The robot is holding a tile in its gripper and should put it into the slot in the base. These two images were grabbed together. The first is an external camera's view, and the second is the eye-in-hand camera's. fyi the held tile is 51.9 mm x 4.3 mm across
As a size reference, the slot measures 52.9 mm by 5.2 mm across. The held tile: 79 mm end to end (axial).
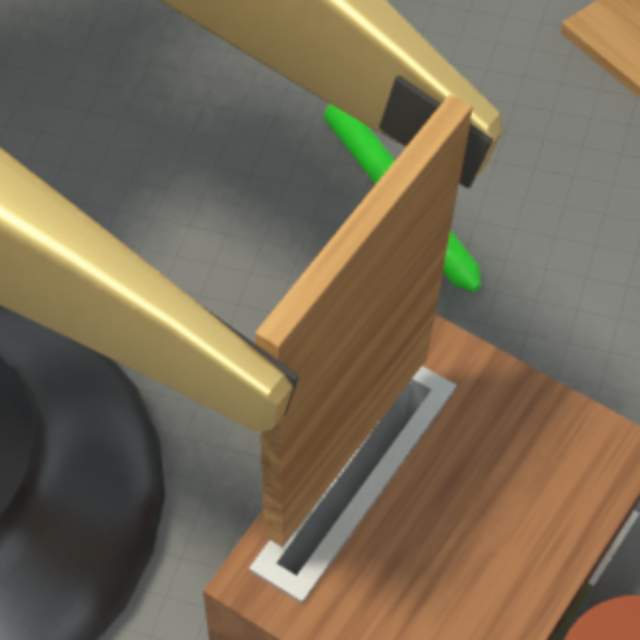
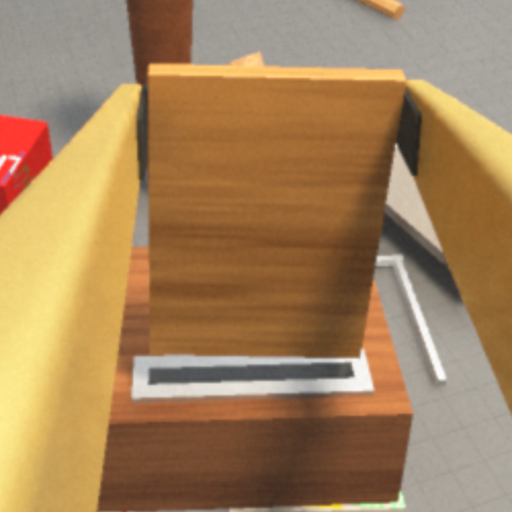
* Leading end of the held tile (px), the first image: (347, 446)
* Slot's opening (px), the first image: (355, 474)
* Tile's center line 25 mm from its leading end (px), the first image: (352, 387)
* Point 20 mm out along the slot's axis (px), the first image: (361, 428)
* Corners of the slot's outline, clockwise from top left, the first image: (411, 377), (432, 389), (296, 576), (275, 563)
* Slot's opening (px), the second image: (251, 373)
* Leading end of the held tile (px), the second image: (254, 350)
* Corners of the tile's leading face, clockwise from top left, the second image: (150, 342), (357, 346), (360, 359), (149, 355)
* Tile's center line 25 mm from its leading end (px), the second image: (260, 274)
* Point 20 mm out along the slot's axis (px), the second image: (252, 316)
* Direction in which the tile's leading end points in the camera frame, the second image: [-0.03, 0.88, 0.48]
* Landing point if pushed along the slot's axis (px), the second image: (253, 380)
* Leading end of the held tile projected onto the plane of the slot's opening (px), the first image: (345, 470)

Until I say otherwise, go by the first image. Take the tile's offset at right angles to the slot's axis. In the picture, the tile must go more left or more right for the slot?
More right

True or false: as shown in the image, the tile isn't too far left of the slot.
False

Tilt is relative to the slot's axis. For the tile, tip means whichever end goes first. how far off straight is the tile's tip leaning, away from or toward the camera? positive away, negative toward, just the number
+2°

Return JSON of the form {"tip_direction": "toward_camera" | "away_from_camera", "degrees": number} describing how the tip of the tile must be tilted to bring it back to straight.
{"tip_direction": "toward_camera", "degrees": 2}

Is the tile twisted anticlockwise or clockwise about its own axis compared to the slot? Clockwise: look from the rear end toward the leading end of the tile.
Clockwise

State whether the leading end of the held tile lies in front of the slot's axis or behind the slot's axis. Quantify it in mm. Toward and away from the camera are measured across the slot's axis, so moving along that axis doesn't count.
0.6 mm behind

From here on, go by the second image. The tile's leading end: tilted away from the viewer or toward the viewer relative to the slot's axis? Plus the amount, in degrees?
1° toward
